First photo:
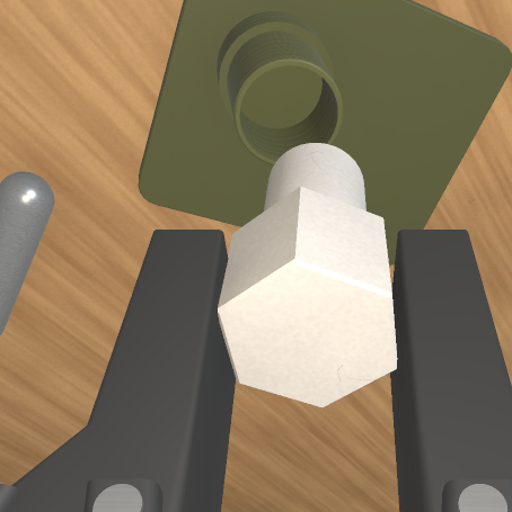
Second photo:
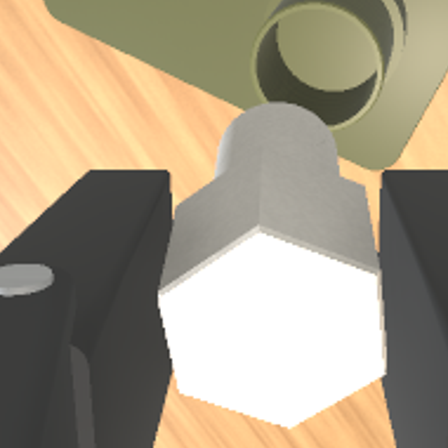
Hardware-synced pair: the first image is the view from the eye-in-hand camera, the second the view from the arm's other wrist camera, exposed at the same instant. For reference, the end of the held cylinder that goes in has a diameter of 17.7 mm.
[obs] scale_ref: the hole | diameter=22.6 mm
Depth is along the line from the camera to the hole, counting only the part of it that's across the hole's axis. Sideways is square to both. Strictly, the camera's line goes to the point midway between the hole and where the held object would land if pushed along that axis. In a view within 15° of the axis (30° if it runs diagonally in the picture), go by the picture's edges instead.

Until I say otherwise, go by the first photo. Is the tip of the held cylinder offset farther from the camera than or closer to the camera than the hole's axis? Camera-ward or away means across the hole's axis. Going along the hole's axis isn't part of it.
Closer

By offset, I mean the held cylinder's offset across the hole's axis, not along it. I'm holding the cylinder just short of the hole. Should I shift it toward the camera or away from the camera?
I should shift it away from the camera.

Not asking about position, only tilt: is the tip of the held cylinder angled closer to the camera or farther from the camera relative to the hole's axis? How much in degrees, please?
4° farther

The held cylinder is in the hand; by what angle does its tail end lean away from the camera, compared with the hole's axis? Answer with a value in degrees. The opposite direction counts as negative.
-4

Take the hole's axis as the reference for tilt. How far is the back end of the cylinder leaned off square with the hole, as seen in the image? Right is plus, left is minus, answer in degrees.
-10°

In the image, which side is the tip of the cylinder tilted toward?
Right
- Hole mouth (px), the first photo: (289, 116)
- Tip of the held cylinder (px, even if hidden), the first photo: (316, 184)
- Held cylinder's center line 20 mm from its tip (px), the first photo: (314, 241)
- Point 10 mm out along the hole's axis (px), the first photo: (296, 134)
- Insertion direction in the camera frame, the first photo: [-0.19, -0.64, 0.75]
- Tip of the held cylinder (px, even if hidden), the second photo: (277, 153)
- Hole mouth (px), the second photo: (315, 70)
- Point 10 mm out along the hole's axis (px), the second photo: (306, 88)
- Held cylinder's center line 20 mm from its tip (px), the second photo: (276, 218)
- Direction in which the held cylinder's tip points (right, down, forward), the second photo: [0.00, -0.50, 0.87]
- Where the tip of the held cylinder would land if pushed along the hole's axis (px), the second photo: (315, 76)
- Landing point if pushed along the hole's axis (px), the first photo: (289, 111)
